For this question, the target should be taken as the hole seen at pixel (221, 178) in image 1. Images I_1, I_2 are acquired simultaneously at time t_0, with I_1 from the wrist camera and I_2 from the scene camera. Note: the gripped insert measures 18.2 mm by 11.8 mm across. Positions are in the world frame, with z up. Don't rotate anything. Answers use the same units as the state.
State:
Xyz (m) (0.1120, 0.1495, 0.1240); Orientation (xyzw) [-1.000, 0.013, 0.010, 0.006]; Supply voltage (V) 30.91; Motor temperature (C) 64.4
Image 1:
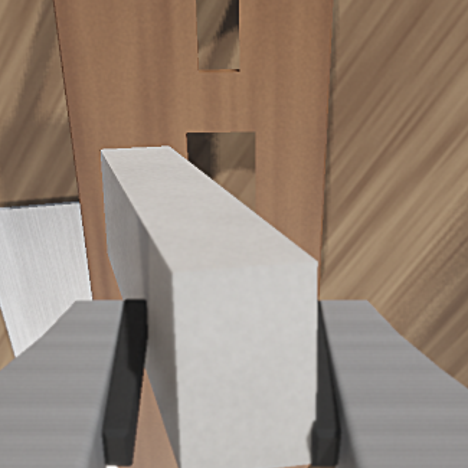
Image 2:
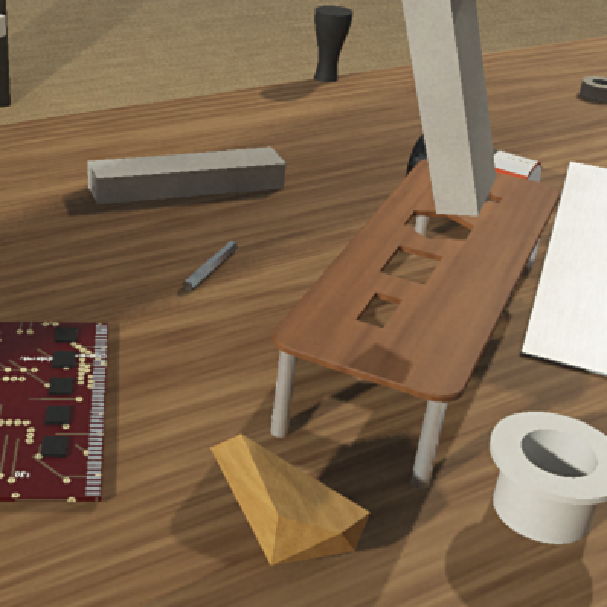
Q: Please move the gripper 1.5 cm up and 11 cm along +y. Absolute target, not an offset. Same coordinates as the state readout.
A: (0.1120, 0.2595, 0.1390)
